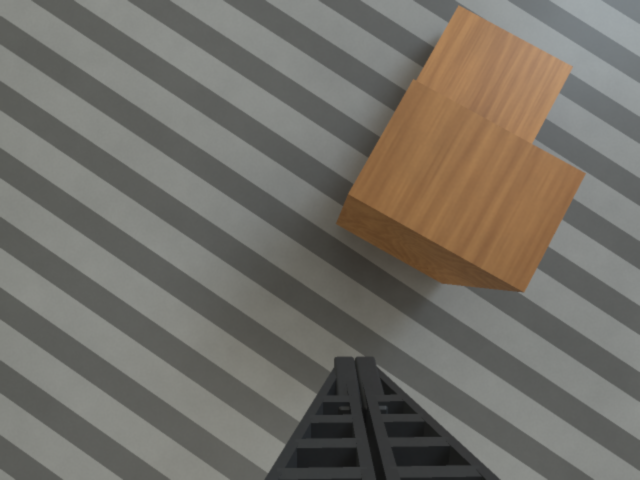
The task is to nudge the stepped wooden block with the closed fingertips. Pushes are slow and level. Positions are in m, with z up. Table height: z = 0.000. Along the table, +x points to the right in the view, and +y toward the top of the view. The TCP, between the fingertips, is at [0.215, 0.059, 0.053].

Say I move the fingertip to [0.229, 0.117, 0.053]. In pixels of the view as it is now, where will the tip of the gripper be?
[403, 164]

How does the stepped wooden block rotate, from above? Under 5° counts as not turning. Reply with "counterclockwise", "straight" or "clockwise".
clockwise

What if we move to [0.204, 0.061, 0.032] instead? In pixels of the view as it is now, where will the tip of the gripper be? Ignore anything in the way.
[314, 349]

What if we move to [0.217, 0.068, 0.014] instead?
[350, 319]

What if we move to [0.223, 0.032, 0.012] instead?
[365, 416]

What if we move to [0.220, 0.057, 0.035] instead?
[364, 363]

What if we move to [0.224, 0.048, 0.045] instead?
[382, 401]

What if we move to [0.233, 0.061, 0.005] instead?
[388, 336]
